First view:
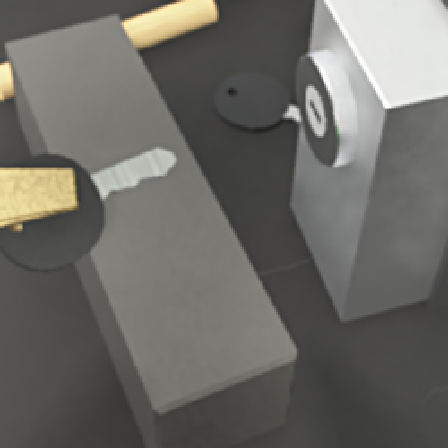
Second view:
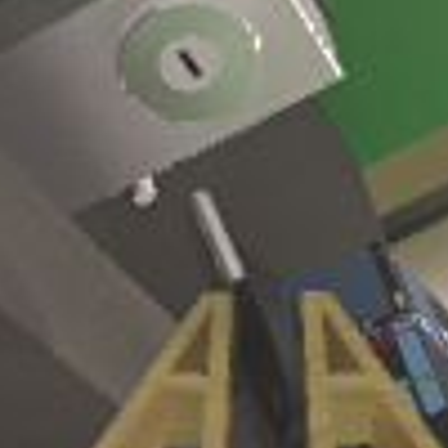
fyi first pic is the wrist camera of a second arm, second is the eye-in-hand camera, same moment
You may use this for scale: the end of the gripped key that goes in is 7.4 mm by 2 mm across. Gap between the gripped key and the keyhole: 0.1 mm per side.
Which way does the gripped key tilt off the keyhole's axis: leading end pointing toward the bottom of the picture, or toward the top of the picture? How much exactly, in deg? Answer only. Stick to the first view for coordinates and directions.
up, 9.5°
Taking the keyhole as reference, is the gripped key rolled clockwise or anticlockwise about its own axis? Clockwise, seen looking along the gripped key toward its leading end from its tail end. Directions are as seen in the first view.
clockwise
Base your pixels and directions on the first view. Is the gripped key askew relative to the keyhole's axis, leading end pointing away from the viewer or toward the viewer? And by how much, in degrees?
away, 17.0°
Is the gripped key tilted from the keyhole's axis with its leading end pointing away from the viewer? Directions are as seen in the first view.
yes
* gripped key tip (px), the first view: (173, 157)
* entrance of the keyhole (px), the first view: (315, 111)
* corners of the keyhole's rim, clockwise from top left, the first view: (310, 98), (321, 118), (320, 124), (309, 103)
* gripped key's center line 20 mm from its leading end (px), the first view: (103, 187)
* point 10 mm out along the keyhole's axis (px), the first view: (279, 119)
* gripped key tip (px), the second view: (196, 195)
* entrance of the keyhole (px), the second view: (190, 64)
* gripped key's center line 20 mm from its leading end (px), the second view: (235, 283)
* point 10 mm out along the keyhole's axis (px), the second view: (192, 90)
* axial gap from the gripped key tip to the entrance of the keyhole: 39 mm
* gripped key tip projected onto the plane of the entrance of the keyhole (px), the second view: (185, 79)
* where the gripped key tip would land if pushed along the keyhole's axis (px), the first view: (318, 126)
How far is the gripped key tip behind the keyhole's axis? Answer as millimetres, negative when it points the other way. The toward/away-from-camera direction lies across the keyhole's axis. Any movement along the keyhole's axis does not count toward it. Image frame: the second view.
4
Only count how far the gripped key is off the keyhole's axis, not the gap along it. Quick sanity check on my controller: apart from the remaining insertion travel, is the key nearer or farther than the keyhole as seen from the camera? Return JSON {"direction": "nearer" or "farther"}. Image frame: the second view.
{"direction": "farther"}
